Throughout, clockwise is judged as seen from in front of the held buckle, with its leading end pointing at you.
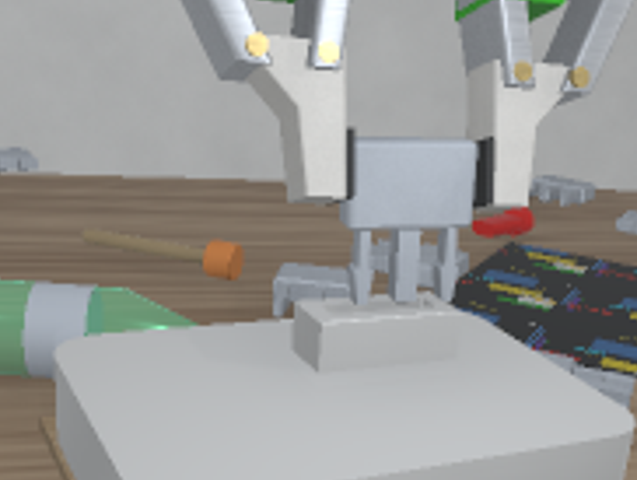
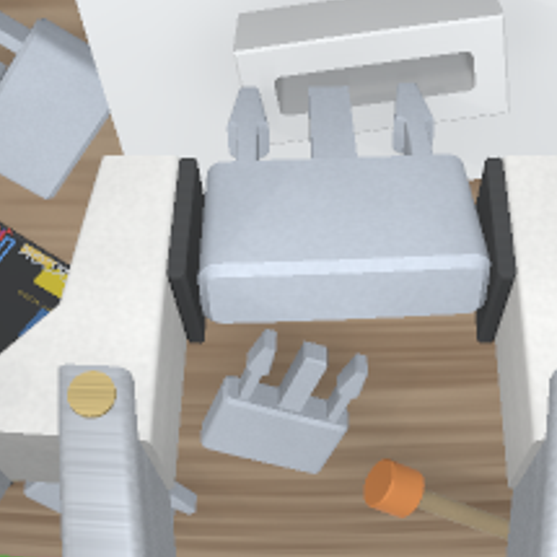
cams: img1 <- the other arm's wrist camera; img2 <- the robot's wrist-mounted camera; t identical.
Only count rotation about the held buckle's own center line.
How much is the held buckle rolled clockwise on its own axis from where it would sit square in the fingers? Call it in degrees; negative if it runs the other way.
0
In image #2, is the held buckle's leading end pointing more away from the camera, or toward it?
away
